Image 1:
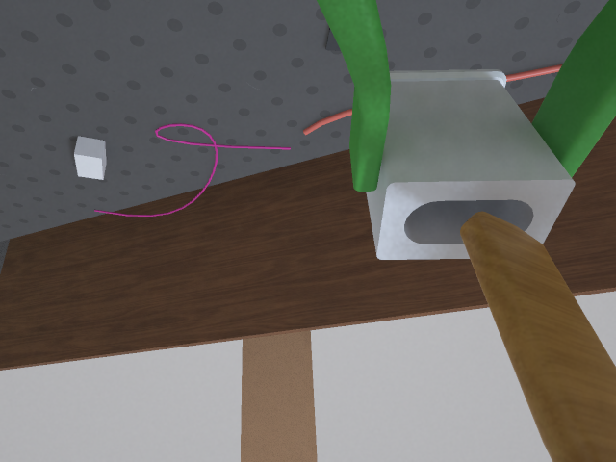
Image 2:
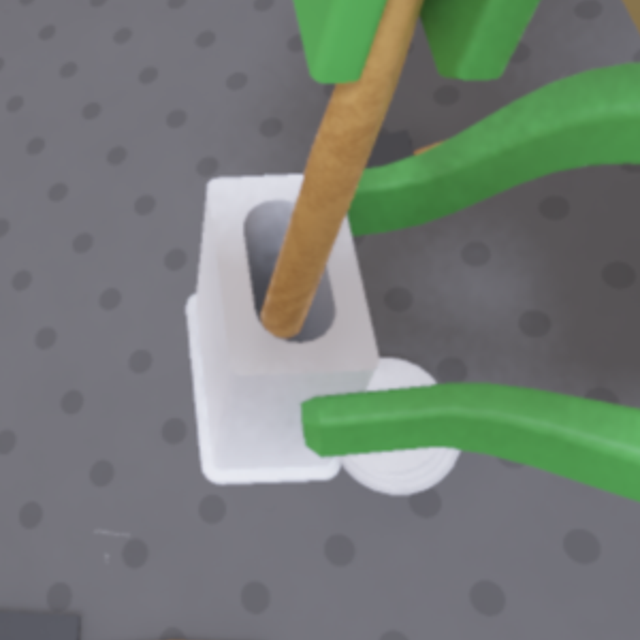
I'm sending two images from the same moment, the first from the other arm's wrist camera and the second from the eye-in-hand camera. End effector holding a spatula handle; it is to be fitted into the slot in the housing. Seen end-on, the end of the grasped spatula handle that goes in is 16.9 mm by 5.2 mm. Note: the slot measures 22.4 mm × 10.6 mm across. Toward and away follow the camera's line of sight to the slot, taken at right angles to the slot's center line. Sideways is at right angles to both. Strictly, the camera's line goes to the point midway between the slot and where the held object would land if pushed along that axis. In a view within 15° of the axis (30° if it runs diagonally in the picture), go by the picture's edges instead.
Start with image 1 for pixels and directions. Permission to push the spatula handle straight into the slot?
Not yet. Swing the spatula handle's tail end 2° further from the camera, pivoting on its leading end. Twist it 28° anticlockwise, as seen from its tail end. Shift the spatula handle 4 mm to the left and 3 mm nearer to the camera. Then push it straight in.
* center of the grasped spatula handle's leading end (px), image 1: [495, 225]
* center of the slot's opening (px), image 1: [467, 223]
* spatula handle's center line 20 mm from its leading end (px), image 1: [542, 319]
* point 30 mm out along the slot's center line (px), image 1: [534, 388]
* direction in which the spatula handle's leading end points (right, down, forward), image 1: [0.00, -0.67, 0.74]
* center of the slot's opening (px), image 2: [287, 267]
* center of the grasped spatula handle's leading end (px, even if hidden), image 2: [291, 297]
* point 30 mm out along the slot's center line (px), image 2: [323, 128]
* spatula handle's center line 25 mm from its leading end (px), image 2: [330, 187]
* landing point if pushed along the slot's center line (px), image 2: [291, 298]
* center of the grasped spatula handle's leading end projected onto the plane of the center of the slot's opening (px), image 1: [494, 224]
